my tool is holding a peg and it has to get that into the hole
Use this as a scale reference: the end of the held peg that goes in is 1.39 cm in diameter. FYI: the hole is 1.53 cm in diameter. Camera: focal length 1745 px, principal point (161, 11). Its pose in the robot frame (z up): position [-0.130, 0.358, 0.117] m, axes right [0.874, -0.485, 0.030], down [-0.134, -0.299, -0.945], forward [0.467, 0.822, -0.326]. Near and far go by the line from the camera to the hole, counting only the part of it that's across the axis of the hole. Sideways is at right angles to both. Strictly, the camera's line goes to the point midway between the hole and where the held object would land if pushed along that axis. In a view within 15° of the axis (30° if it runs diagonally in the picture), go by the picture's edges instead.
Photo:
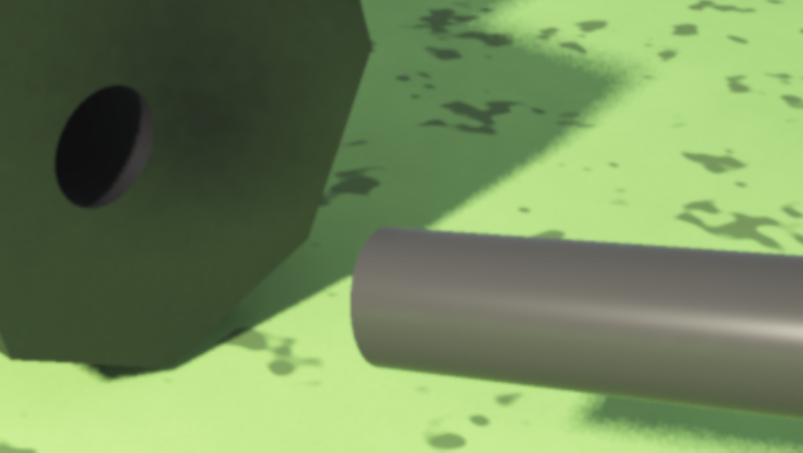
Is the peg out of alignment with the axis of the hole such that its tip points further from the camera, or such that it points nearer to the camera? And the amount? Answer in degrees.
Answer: Nearer, 4 degrees
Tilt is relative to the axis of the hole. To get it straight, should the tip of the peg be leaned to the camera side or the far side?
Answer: Lean it 4° to the far side.
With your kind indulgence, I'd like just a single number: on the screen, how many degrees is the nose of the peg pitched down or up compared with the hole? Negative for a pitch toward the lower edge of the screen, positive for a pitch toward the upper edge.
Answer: -18°
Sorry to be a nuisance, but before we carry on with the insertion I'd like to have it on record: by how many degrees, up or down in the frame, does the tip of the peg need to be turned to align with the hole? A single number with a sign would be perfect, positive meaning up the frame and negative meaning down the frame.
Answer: +18°
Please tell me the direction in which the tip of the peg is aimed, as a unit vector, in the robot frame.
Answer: [-0.43, 0.87, -0.23]
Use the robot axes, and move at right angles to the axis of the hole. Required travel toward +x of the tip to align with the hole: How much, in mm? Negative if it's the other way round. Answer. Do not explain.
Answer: 1.7
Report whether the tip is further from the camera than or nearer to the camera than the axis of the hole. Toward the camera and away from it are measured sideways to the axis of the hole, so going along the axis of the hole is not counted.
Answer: Nearer
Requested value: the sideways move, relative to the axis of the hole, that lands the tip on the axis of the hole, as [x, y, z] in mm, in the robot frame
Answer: [1.7, 0.4, 0.3]
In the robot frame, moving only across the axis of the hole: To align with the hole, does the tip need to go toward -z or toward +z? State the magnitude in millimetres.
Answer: +z, 0.3 mm
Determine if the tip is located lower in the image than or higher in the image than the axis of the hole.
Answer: Lower
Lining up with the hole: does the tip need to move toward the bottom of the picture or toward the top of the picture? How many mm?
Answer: Up, 1.2 mm
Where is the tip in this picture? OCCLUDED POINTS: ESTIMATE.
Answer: (384, 296)
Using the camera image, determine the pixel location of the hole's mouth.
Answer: (105, 147)
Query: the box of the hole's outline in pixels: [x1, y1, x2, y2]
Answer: [55, 85, 153, 208]
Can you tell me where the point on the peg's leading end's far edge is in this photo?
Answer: (415, 313)
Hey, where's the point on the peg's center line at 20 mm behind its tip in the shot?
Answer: (576, 315)
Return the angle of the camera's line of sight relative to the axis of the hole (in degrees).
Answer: 46 degrees
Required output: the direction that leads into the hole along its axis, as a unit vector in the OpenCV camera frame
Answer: [-0.67, -0.26, 0.69]
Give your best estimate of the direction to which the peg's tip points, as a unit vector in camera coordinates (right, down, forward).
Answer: [-0.81, 0.01, 0.59]
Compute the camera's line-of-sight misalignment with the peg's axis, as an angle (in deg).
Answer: 62 degrees
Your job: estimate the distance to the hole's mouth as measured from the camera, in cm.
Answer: 20.6 cm
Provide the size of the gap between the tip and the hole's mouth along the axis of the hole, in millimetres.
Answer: 44.7 mm
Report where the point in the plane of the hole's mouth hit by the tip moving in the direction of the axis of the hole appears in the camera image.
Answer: (93, 153)
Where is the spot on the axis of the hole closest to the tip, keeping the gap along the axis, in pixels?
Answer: (396, 288)
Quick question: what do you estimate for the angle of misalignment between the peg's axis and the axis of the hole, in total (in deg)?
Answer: 19 degrees
